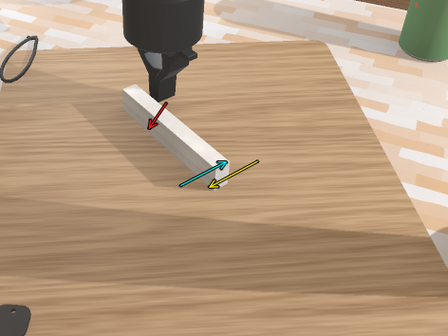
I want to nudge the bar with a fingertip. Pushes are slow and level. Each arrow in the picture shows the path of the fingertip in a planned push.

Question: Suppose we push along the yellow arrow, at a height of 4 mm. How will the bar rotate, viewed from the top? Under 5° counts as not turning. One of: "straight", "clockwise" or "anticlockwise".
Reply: clockwise
